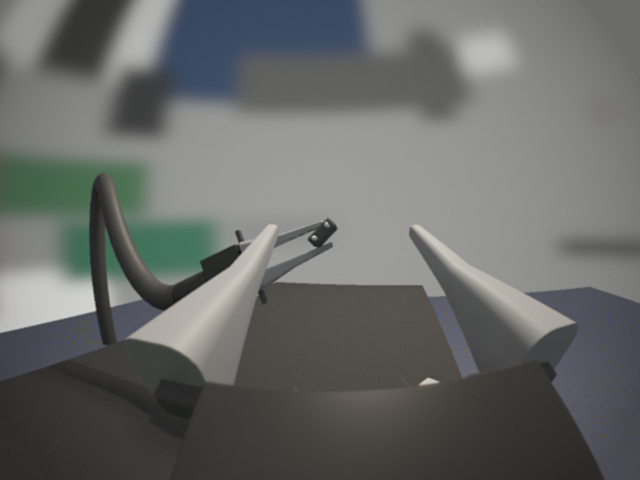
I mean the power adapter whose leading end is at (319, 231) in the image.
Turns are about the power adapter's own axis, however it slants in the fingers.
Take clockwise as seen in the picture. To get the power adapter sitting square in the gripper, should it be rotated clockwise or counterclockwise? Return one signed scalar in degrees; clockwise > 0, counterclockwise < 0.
23
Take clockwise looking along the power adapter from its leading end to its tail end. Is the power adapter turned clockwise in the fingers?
No
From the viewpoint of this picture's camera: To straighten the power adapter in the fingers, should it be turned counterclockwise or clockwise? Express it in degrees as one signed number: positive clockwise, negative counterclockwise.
23
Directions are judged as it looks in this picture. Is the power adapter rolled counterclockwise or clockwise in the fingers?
Counterclockwise
